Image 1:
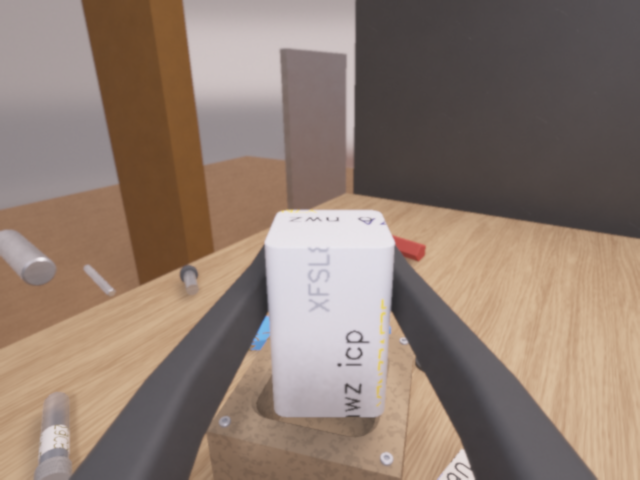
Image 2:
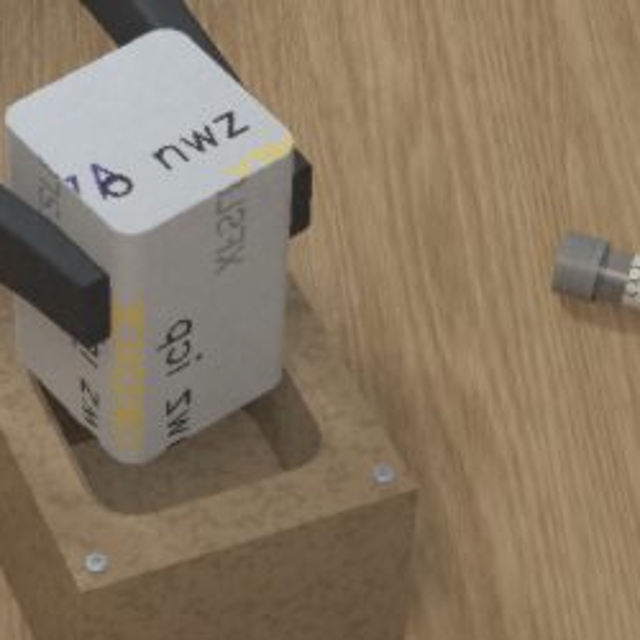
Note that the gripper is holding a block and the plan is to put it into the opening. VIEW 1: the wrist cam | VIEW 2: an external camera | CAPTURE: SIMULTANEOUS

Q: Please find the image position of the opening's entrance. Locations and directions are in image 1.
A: [324, 379]

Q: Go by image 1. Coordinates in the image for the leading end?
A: [329, 378]

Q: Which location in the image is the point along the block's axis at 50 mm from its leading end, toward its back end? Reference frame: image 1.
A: [329, 275]

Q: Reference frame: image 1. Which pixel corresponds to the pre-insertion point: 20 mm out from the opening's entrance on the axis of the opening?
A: [323, 343]

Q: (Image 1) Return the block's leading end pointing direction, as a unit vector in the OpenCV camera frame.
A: [0.00, 0.95, 0.32]

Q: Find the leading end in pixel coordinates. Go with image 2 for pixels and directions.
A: [148, 362]

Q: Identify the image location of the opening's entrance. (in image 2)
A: [178, 400]

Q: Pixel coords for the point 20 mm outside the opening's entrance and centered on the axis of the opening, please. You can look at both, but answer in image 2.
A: [177, 336]

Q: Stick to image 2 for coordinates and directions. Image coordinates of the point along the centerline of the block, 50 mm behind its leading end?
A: [149, 200]

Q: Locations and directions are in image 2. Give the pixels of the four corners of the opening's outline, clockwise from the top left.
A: [24, 351], [243, 287], [336, 449], [109, 519]

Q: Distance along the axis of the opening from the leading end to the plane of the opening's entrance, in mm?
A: 7.0 mm

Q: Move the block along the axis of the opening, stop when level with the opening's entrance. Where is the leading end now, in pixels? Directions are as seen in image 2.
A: [149, 384]

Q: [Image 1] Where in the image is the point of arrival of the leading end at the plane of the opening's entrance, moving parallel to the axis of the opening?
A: [329, 391]

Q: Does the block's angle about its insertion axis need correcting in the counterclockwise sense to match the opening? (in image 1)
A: No.

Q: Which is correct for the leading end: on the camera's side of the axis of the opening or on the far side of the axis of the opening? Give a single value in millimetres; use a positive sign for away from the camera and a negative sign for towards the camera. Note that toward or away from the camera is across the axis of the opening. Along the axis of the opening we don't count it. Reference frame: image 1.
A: -7.6

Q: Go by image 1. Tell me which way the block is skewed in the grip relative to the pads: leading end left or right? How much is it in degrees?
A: Left, 1°

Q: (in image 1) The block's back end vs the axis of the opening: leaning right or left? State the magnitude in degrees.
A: Right, 1°

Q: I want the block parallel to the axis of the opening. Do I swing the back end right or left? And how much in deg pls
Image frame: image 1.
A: Left, 1°

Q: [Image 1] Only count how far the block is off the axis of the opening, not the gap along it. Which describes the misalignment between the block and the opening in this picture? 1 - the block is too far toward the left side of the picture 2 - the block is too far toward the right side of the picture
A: 2

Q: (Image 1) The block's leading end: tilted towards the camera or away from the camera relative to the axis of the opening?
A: Towards

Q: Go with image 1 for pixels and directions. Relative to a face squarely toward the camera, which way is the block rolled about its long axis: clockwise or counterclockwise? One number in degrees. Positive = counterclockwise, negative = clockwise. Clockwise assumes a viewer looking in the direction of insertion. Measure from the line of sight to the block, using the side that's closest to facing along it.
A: 0

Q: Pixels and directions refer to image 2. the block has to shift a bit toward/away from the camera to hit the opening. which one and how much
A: toward, 4.8 mm

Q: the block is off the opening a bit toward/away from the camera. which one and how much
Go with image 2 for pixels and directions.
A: away, 4.8 mm
